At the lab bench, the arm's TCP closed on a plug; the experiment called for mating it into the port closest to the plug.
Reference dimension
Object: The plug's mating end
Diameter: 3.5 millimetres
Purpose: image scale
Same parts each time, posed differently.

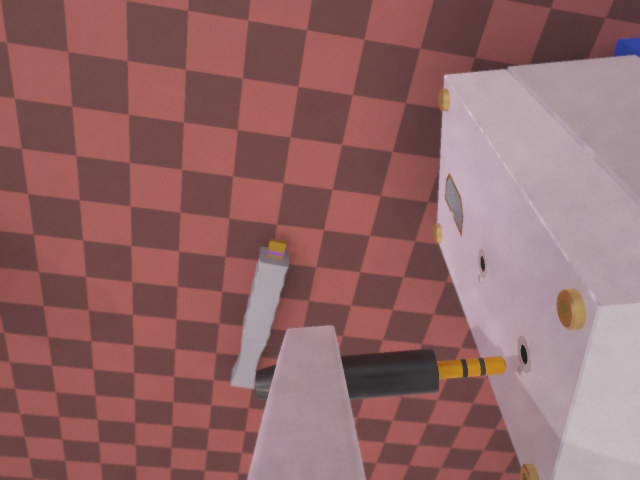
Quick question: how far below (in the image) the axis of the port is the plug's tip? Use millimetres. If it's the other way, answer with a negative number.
+1.7
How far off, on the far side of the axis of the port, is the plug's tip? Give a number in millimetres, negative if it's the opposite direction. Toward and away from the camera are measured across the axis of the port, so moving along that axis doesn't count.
-2.1
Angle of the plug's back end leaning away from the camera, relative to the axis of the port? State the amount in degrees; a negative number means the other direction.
0
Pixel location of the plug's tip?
[504, 364]

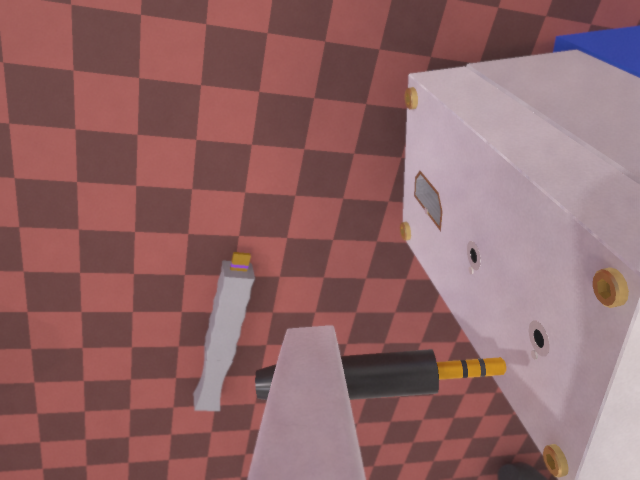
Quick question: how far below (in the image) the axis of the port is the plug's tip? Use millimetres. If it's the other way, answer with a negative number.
+3.8
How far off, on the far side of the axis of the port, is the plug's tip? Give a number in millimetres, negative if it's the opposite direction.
-3.1
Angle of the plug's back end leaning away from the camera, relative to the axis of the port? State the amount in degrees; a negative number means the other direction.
+8
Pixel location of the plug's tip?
[504, 365]

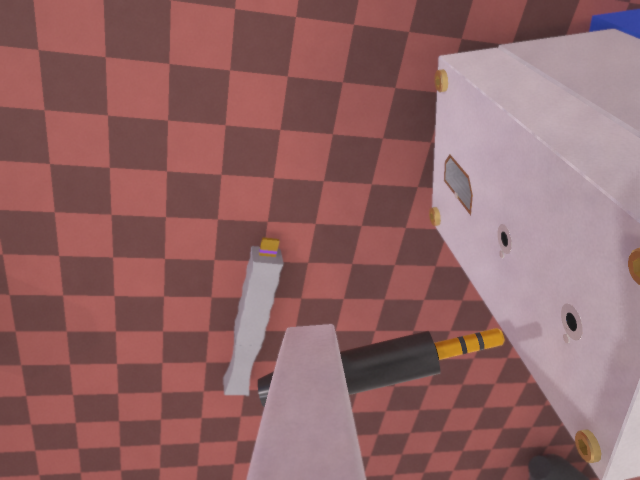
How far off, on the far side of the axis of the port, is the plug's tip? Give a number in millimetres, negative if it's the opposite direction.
-1.7
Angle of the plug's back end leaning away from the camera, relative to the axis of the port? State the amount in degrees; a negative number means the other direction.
+8
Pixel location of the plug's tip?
[502, 335]

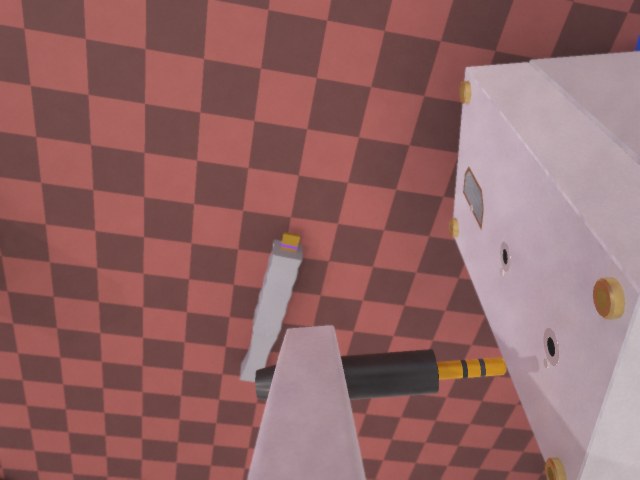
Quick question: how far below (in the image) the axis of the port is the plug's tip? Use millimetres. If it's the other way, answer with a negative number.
+3.1
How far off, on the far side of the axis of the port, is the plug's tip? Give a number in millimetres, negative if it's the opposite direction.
-0.9
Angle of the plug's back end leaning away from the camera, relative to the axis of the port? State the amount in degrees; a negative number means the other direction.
+1
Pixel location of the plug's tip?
[504, 365]

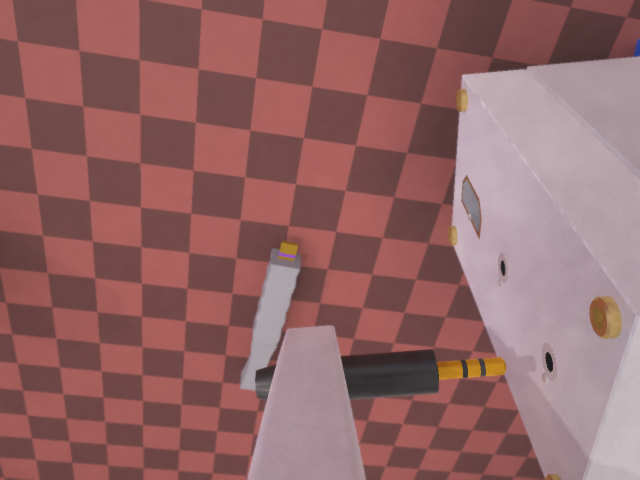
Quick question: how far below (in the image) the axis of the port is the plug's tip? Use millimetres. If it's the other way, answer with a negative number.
+0.1
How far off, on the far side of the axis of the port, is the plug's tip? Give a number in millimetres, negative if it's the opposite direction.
+0.1
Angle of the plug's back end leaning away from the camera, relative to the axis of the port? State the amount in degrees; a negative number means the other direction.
0
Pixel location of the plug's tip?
[504, 365]

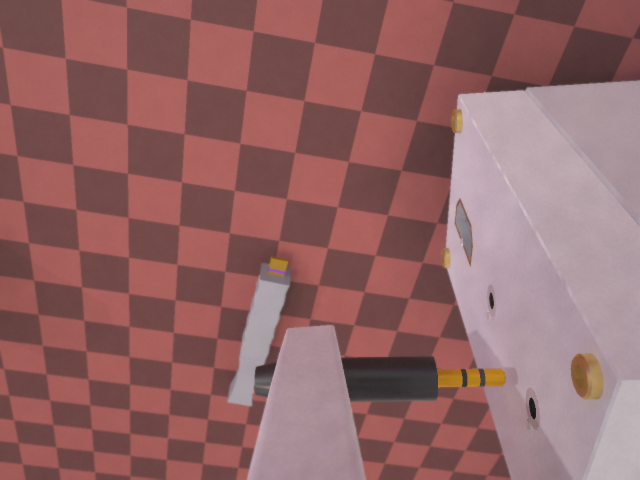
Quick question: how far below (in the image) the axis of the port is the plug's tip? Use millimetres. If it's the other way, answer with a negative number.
-6.0
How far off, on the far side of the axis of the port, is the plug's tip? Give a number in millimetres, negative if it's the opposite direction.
+4.5
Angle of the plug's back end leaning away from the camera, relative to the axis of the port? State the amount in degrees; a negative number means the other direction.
-1
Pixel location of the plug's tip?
[504, 377]

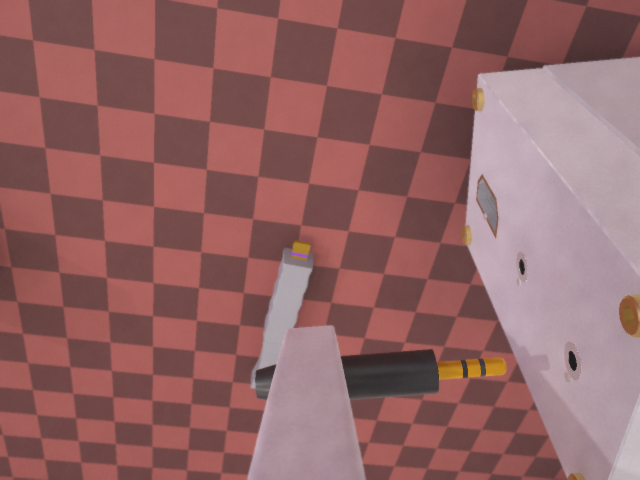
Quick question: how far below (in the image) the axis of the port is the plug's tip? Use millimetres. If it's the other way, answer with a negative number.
0.0
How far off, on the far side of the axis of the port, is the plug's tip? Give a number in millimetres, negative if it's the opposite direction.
0.0
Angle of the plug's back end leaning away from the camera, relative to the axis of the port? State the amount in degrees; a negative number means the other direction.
0
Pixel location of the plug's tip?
[504, 365]

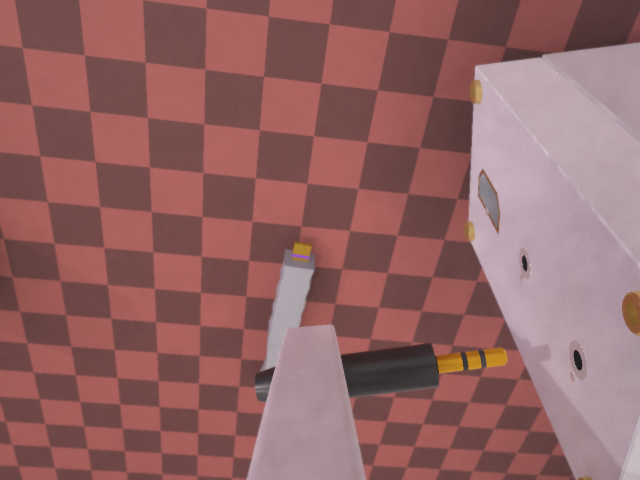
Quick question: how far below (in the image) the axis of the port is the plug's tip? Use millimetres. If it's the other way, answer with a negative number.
-2.1
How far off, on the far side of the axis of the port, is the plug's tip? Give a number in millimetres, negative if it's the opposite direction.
+2.0
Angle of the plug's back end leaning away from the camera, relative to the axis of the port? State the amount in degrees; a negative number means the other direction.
+2
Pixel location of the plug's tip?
[505, 355]
